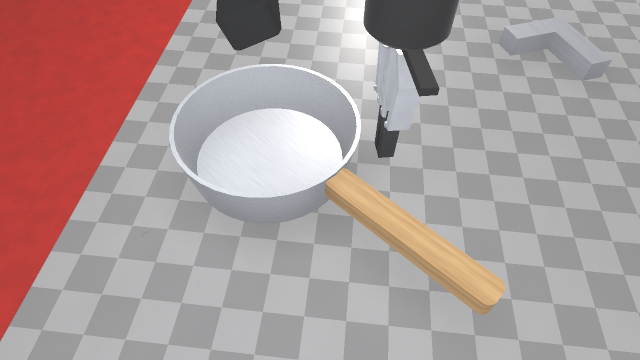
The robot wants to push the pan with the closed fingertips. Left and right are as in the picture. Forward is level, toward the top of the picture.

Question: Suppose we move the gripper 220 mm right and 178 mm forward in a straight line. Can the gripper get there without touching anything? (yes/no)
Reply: no
